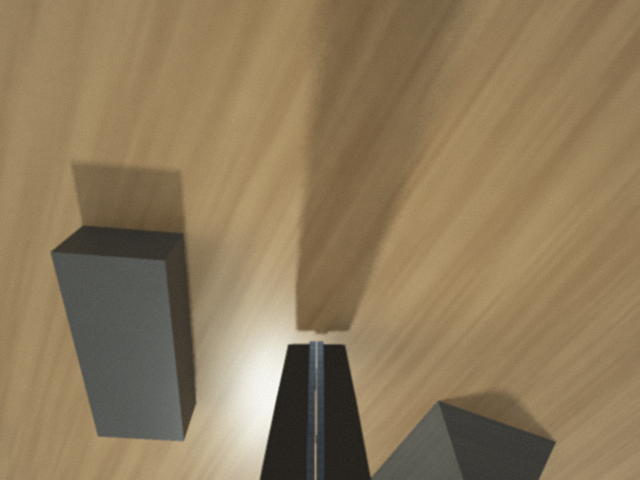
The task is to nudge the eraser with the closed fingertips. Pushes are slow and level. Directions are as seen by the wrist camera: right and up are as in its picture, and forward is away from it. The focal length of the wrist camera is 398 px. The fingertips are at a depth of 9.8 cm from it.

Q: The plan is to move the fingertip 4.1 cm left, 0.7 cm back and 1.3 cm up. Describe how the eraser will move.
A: It slides, and turns counterclockwise by about 20° (seen from above).
